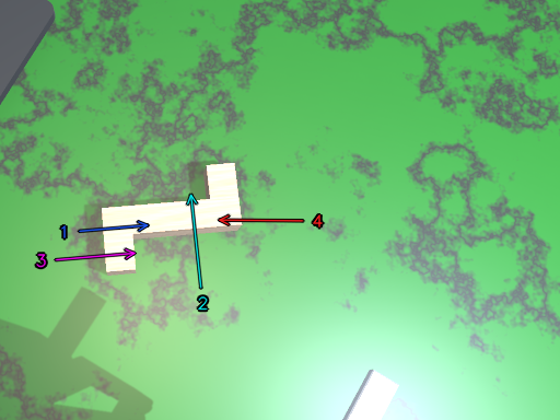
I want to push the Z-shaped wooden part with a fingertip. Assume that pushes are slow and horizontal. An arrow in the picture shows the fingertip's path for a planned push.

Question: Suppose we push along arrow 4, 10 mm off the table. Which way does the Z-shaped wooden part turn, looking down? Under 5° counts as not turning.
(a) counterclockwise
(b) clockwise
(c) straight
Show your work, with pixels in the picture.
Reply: The push goes from (302, 220) to (219, 220).
In the picture, it goes mostly left.
The center of mass is at (170, 219).
The push's line passes through the center of mass.
Pushing left, through the center of mass, slides it with almost no turn.
Answer: c
